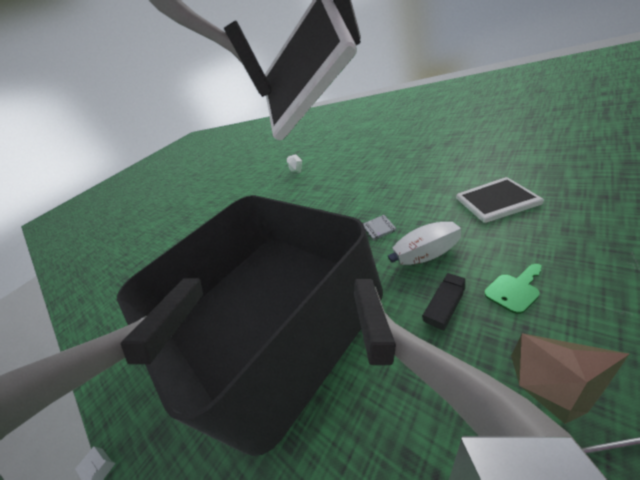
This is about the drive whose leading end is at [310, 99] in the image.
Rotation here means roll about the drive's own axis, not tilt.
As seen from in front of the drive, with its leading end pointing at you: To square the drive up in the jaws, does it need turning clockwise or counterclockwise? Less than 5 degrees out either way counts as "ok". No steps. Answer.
clockwise
